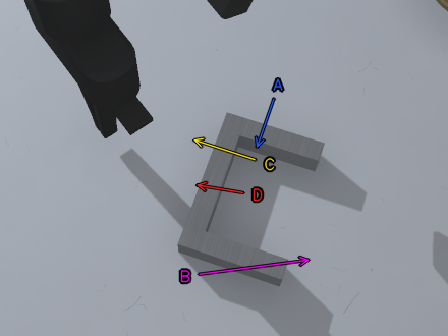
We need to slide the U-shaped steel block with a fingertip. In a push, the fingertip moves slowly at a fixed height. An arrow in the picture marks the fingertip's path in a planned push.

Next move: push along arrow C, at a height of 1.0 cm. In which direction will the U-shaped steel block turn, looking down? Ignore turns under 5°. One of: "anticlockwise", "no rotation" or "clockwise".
anticlockwise
